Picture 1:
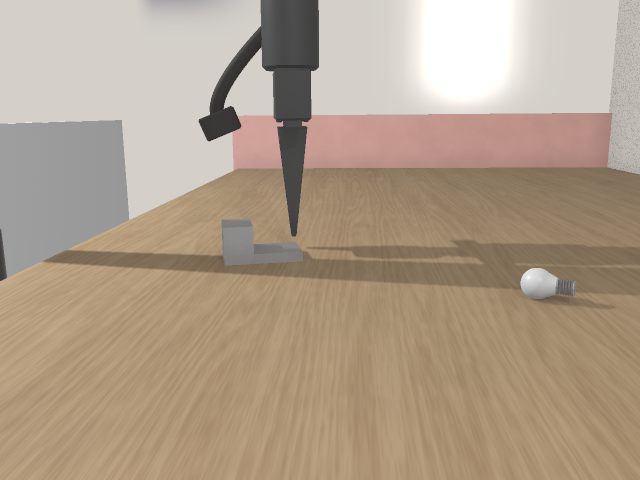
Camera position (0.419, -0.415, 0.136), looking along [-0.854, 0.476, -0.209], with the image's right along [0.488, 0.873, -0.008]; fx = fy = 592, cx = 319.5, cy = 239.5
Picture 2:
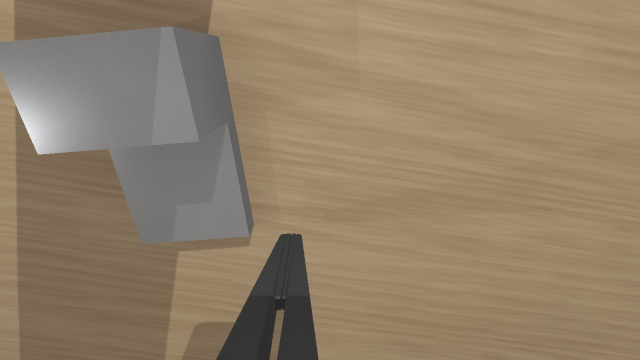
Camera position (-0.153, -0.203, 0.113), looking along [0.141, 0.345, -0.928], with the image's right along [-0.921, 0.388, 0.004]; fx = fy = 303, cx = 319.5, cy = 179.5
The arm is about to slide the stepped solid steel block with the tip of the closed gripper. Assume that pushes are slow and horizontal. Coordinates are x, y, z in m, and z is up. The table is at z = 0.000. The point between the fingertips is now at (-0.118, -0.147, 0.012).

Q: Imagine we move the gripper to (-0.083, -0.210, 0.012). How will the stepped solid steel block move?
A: It slides, and turns clockwise by about 10° (seen from above).

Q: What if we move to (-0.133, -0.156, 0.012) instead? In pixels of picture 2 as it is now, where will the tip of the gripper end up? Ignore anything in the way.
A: (319, 205)
